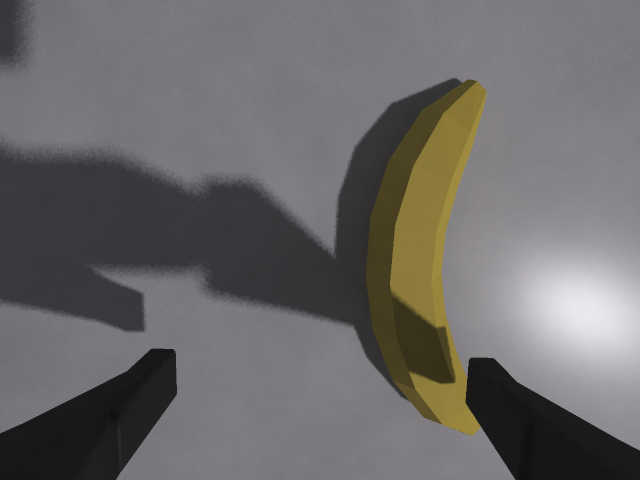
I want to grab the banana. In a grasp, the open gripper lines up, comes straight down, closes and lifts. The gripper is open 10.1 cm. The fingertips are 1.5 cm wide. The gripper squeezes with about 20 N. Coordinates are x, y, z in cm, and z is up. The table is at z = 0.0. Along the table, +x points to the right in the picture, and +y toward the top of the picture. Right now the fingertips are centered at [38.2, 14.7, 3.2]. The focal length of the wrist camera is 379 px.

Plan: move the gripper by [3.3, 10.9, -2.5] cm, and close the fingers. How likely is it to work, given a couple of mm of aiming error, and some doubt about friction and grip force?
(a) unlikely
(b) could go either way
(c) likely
a

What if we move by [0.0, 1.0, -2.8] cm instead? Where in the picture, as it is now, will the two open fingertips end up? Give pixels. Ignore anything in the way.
[202, 316] and [443, 323]

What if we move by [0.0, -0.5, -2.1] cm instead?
[197, 360] and [446, 367]
